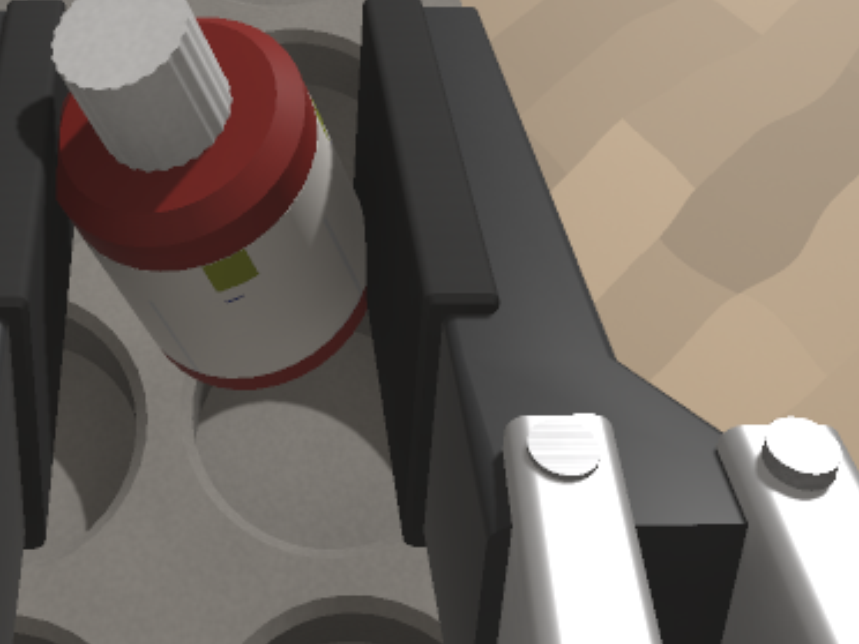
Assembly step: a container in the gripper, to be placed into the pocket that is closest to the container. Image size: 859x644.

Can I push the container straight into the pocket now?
Not yet. Swing the container's top 16.1 degrees to the right and 2.4 degrees toward the viewer, pivoting on its lower end. Shift the container 0.67 cm to the right. Then slide it straight in.
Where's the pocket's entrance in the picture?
(324, 406)
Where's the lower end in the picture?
(264, 284)
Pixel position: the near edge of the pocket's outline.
(324, 544)
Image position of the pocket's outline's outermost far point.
(324, 284)
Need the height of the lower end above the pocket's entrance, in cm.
3.52
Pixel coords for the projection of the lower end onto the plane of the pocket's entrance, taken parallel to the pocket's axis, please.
(267, 425)
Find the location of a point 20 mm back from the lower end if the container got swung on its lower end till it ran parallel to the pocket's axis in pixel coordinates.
(262, 181)
